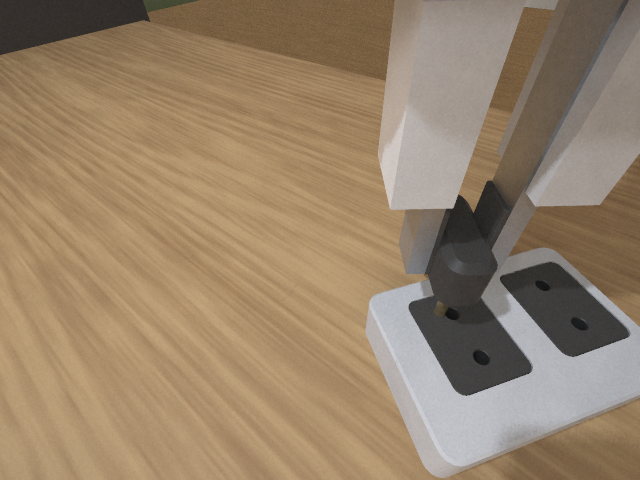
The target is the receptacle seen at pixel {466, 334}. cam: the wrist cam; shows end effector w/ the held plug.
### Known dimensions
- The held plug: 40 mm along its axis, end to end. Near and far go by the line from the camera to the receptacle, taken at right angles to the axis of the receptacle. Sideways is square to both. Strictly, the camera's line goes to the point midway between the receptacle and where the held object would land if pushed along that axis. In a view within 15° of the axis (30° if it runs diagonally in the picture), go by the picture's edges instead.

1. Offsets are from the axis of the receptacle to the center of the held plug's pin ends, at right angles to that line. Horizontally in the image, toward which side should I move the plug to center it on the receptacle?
The right.

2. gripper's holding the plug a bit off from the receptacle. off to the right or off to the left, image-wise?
to the left

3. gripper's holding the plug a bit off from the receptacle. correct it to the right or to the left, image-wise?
to the right

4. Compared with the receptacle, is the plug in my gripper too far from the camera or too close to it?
It's too far from the camera.

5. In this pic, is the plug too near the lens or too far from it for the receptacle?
Too far

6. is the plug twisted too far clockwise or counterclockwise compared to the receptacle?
clockwise
